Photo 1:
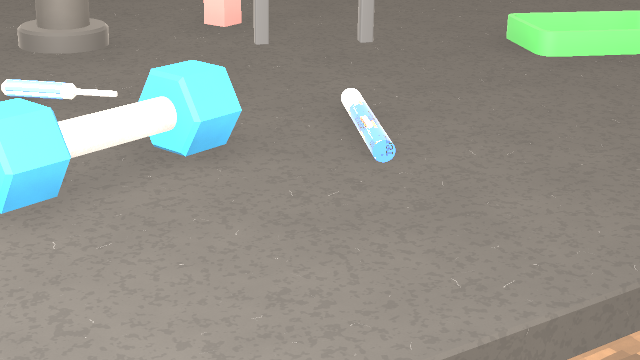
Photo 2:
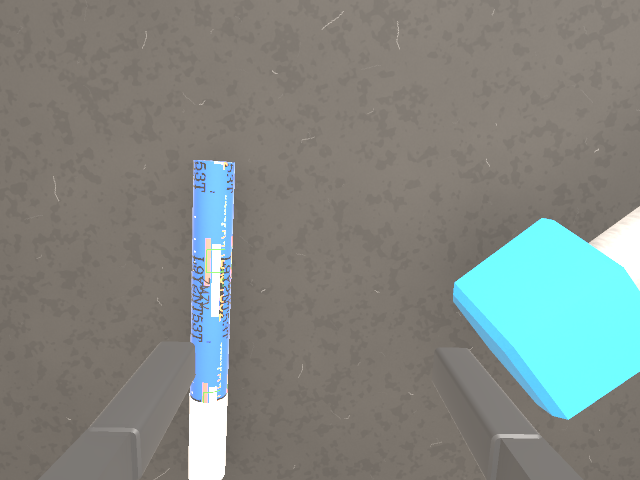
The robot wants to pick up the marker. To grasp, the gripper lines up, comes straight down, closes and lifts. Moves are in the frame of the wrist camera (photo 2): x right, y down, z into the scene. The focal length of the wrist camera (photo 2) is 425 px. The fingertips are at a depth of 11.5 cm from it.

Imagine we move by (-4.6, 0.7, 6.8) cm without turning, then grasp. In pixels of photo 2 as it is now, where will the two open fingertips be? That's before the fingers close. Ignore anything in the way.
(135, 331) and (285, 334)

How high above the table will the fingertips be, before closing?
0.7 cm

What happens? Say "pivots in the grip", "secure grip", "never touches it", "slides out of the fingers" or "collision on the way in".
secure grip

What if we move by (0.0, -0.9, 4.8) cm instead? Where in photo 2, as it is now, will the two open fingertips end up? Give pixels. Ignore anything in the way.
(232, 302) and (399, 306)

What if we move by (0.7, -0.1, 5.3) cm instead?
(253, 319) and (414, 322)

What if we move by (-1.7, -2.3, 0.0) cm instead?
(134, 275) and (371, 281)

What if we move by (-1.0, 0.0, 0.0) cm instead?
(157, 360) and (395, 365)

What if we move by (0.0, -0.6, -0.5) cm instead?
(189, 344) and (438, 349)

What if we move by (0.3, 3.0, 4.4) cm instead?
(239, 407) and (410, 410)

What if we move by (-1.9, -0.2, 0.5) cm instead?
(133, 347) and (362, 352)
